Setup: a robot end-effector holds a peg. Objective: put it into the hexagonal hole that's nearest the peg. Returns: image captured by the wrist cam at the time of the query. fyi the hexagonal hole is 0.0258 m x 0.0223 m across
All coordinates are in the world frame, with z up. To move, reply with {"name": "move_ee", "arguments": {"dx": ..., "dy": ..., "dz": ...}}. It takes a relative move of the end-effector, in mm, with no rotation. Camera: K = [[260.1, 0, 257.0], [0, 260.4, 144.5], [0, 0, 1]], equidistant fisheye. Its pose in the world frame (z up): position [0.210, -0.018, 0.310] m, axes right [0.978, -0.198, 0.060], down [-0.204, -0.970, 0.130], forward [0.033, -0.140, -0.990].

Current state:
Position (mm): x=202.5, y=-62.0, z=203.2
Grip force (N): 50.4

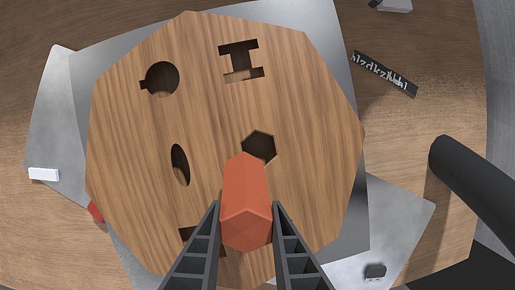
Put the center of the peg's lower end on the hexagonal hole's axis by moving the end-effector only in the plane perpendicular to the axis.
{"name": "move_ee", "arguments": {"dx": 12.1, "dy": 7.5, "dz": 0.0}}
